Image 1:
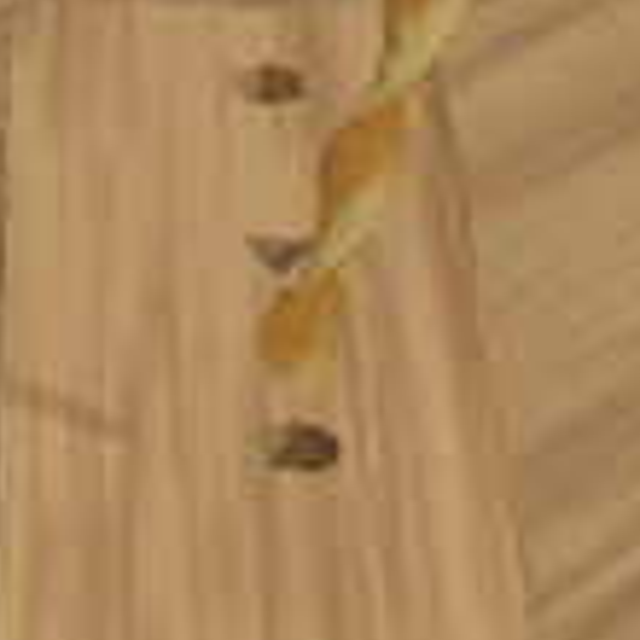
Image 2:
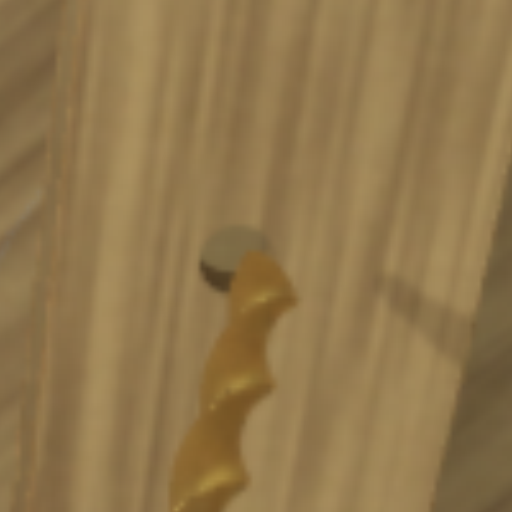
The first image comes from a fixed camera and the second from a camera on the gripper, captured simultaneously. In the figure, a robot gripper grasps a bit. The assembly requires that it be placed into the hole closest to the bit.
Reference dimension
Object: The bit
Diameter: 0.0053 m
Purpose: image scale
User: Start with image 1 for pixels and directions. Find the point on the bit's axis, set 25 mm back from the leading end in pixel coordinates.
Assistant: (409,39)
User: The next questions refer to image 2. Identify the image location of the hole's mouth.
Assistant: (236,260)
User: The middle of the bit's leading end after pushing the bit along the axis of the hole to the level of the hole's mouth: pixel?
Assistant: (259,230)
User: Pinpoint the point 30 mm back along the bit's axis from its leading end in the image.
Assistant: (210,478)
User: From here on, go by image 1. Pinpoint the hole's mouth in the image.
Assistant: (296,447)
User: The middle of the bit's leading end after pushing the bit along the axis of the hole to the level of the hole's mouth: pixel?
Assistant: (276,469)
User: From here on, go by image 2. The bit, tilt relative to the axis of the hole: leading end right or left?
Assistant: right
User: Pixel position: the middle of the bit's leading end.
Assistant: (269,277)
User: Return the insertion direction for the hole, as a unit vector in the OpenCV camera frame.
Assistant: [-0.04, -0.63, 0.77]
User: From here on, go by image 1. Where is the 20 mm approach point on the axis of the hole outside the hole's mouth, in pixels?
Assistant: (323,194)
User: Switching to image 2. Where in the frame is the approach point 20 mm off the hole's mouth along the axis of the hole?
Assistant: (258,381)
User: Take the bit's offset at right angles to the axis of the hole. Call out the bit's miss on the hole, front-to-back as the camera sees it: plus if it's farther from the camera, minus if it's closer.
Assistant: -2.1 mm
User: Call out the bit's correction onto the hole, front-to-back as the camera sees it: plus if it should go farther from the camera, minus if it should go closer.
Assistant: +2.1 mm
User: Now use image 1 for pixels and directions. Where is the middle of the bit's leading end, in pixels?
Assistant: (286,367)
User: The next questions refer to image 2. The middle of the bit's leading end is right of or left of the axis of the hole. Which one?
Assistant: right
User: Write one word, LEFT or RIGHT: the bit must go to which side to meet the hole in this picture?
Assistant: LEFT
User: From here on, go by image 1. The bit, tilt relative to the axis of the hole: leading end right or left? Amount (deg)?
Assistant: left, 12°
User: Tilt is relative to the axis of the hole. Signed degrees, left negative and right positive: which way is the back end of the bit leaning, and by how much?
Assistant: +12°
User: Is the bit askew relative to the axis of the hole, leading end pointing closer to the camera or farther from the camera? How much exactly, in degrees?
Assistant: closer, 3°
